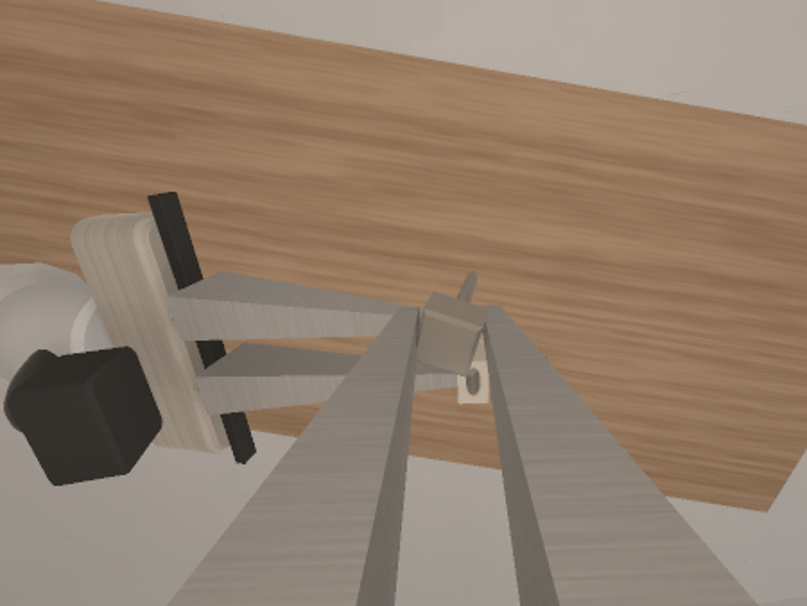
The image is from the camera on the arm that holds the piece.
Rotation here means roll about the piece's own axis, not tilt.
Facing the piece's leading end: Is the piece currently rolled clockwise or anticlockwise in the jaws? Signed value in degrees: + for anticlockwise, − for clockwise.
16
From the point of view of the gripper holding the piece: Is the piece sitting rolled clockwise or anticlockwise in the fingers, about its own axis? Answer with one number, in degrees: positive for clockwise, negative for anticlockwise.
16
